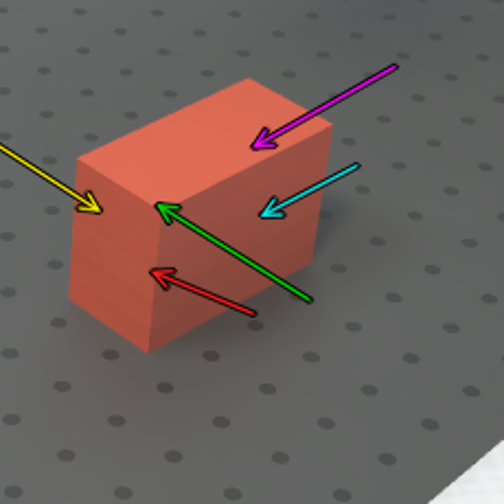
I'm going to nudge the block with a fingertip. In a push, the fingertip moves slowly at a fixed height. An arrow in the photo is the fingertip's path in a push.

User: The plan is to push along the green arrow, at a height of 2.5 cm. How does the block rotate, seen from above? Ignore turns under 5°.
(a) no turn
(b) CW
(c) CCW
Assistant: b

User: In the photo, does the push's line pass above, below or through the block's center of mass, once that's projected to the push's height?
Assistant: Below it

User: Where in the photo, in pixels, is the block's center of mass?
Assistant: (199, 212)

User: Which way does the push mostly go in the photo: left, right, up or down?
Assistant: left

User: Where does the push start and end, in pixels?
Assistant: From (309, 300) to (158, 205)
